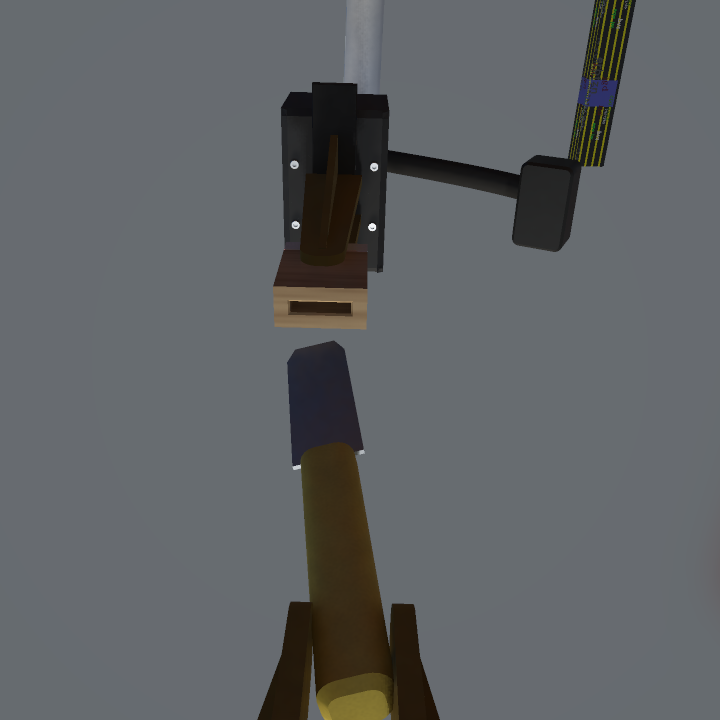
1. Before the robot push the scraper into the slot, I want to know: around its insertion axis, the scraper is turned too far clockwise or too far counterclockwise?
Too far counterclockwise
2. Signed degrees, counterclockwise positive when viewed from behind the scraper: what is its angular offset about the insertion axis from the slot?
+13.0
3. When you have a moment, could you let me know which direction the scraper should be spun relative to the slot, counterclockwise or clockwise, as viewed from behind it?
Clockwise
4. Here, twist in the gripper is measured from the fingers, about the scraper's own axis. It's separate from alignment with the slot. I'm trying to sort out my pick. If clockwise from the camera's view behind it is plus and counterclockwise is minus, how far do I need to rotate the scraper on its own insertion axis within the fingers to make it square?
13.0°
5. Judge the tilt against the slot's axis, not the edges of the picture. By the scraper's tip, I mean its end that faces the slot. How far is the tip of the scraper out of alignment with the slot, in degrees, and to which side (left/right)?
7.0 degrees, left
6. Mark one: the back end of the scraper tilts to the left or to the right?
right
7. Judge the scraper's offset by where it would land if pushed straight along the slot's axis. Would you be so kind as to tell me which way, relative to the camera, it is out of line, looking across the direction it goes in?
Away from the camera
